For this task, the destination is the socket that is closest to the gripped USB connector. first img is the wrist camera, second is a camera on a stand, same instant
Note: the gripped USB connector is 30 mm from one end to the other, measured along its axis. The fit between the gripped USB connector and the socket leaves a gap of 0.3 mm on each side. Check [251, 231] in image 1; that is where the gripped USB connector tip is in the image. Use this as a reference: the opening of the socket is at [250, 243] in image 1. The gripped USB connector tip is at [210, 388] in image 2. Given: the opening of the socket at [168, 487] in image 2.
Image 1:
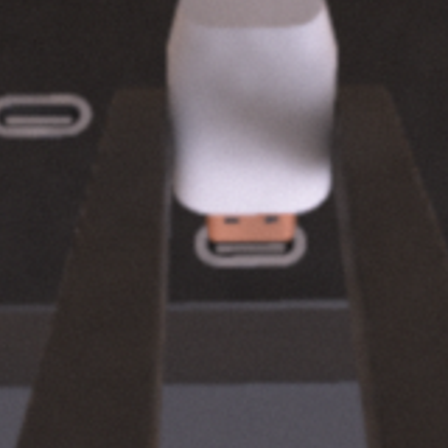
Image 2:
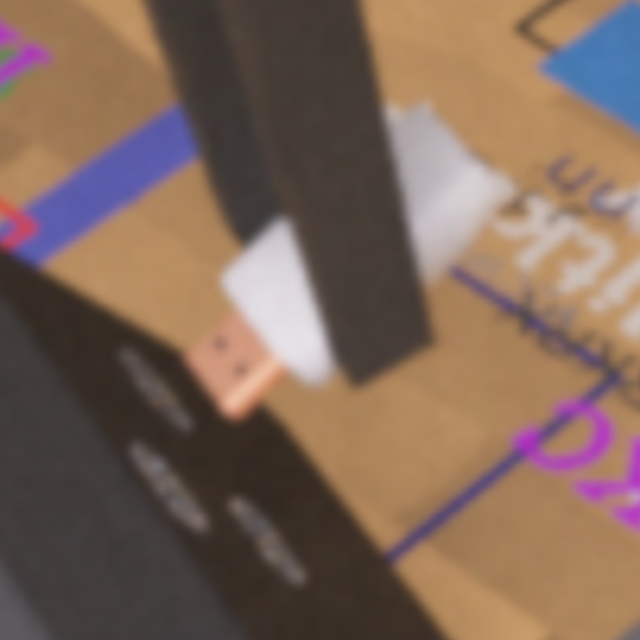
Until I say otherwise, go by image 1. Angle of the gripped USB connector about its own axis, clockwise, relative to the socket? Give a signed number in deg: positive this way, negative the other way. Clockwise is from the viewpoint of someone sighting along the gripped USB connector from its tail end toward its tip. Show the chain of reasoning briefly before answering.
Across its tip, its midline runs from [207, 232] to [295, 231]
Matched to the socket, that would run from [207, 232] to [295, 231]
So it's rolled about 0°
Answer: 0

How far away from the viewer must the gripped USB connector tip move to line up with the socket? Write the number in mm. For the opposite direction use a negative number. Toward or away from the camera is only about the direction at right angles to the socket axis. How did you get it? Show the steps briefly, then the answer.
Image 1: tip at [251, 231], socket at [250, 243]
Image 2: tip at [210, 388], socket at [168, 487]
Let g be the gap along the axis, d the offset away from image 1's camera, and s the offset to the right in image 1
s ≈ 0.1 mm
In image 1 it looks 1.1 mm out along the axis: 0.55 g + 0.83 d = 1.1
In image 2 it looks 8.8 mm out along the axis: 0.97 g + 0.17 d - 0.14 s = 8.8
Solving: g = 10.0 mm, d = -5.3 mm
Answer: 5.3

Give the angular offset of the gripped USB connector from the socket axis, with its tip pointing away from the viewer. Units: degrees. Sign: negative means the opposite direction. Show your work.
Tip at [251, 231]
30 mm back along its center line: [251, 4]
If it were straight, that would be at [252, 24]
The difference has a component of 20.5 px away from the viewer
At about 9.28 px/mm, that's 20.5 / 9.28 = 2.2 mm
Its tail end leans asin(2.2 / 30) = 4° that way, so its tip points toward the viewer
Answer: -4

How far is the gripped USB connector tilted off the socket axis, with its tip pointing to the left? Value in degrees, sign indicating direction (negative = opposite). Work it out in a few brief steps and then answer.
Tip at [251, 231]
30 mm back along its center line: [251, 4]
If it were straight, that would be at [252, 24]
The difference has a component of 0.4 px to the left
At about 12.12 px/mm, that's 0.4 / 12.12 = 0.0 mm
Its tail end leans asin(0.0 / 30) = 0° that way
Answer: 0

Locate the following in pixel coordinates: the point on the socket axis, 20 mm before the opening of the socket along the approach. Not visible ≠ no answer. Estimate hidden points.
[251, 119]

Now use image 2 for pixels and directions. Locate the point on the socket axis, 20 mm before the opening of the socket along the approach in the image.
[322, 327]

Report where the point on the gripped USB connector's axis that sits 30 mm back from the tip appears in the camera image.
[460, 152]

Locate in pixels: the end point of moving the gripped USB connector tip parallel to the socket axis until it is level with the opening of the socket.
[133, 468]

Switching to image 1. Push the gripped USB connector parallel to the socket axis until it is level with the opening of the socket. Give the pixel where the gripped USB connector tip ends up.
[250, 289]

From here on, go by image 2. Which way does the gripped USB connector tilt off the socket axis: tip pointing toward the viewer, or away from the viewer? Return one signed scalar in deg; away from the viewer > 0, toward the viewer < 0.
-3
